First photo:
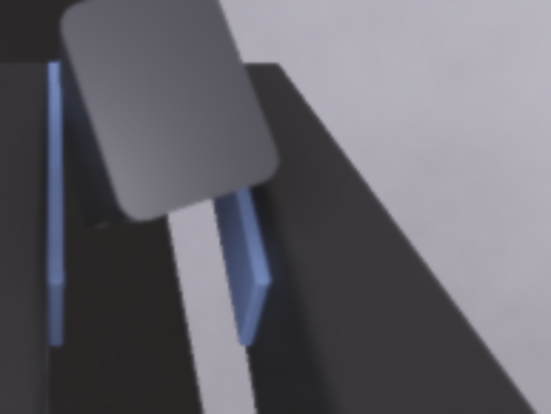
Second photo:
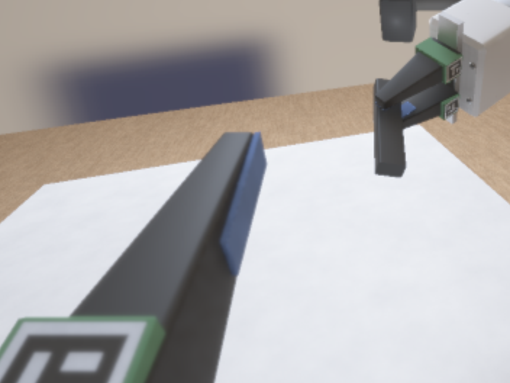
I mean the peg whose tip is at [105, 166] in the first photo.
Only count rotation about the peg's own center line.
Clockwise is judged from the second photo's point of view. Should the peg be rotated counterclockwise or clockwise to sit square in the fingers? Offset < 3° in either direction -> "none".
counterclockwise
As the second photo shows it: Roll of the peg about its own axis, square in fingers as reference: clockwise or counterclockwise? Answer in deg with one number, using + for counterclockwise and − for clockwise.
-18.0
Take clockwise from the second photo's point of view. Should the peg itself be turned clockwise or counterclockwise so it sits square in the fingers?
counterclockwise
